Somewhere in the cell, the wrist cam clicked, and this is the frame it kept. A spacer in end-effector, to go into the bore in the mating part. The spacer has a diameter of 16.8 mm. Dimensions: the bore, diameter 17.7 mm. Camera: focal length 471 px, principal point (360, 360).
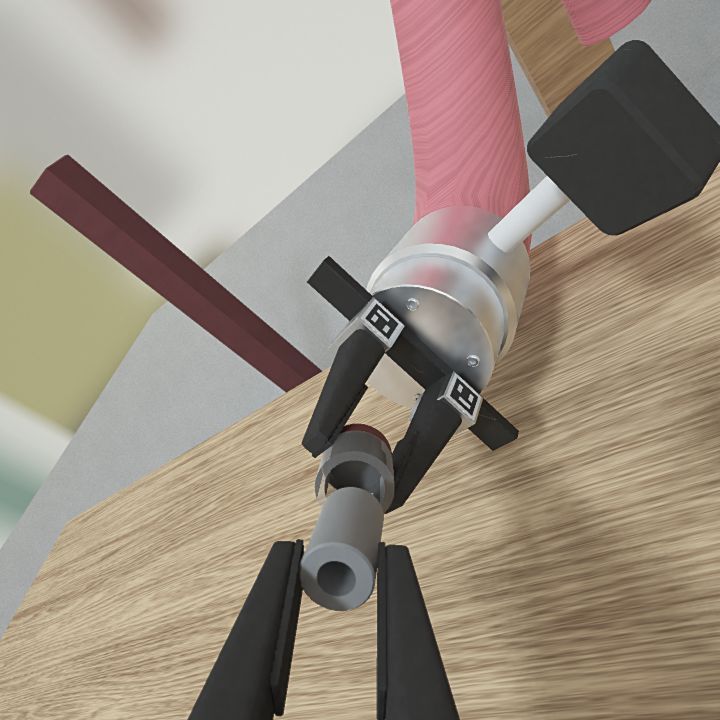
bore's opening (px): (354, 488)
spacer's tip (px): (352, 516)
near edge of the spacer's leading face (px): (355, 487)
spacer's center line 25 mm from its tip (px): (336, 576)
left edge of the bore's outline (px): (324, 485)
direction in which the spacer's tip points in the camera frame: [0.12, -0.20, 0.97]
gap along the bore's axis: 12 mm
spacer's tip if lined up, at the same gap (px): (352, 509)
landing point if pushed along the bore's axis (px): (354, 495)

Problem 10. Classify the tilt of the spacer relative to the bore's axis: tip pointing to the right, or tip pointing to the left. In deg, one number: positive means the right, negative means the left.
5.1

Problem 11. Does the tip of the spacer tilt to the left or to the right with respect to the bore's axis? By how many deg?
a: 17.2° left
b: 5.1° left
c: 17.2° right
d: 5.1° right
d

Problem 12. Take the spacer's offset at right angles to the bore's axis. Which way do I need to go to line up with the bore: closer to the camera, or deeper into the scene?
Closer to the camera.

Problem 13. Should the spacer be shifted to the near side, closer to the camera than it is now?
Yes
